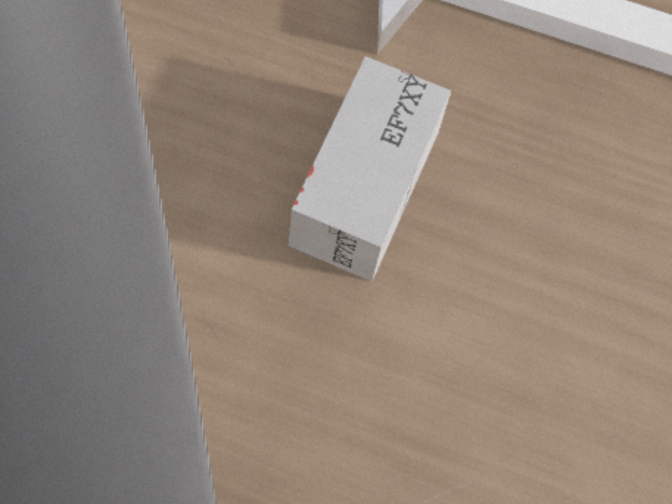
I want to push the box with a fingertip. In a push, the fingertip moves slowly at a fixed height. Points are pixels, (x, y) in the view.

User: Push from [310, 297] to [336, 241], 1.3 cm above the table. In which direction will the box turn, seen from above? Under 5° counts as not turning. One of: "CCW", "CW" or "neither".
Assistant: neither
